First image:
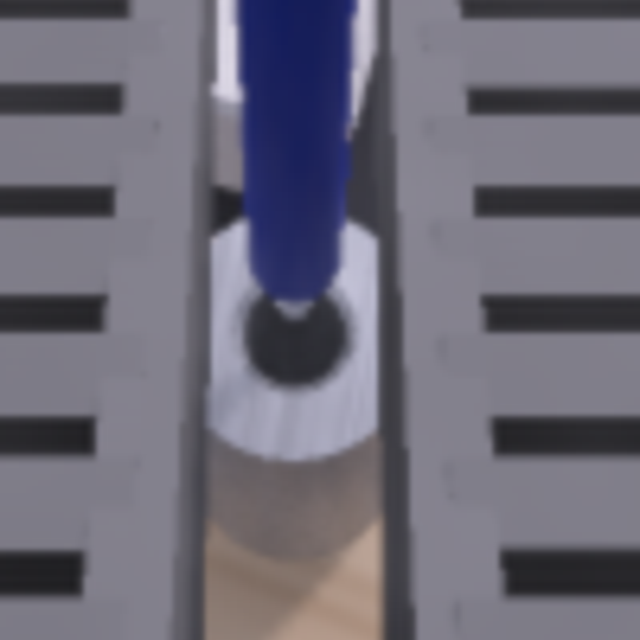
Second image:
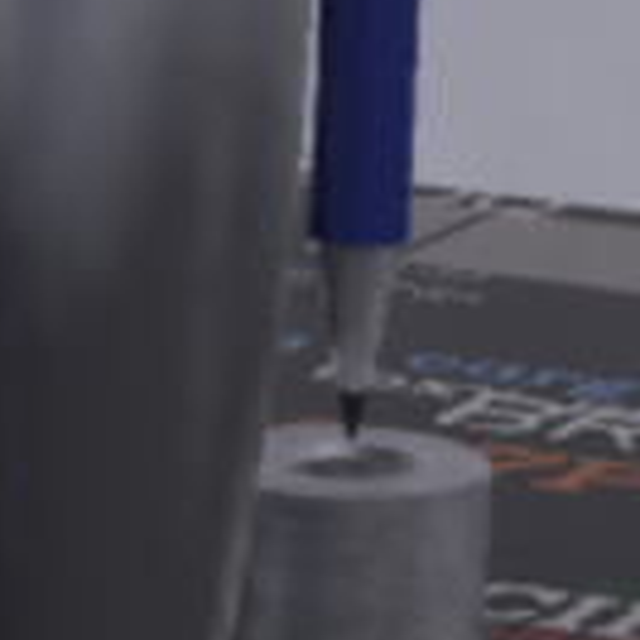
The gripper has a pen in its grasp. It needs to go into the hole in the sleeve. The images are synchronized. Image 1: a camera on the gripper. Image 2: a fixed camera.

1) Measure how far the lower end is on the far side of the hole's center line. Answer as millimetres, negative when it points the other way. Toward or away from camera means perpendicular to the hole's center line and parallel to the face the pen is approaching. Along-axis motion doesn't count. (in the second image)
0
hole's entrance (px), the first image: [294, 330]
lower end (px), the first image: [294, 319]
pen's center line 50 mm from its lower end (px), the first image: [295, 61]
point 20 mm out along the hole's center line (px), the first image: [294, 247]
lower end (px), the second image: [351, 437]
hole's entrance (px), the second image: [346, 461]
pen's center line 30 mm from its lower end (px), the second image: [367, 37]
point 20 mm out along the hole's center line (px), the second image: [355, 195]
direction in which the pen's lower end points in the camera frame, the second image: [-0.04, 0.98, 0.20]
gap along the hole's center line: 2 mm
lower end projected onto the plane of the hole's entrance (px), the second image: [350, 461]
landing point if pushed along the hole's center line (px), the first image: [294, 326]
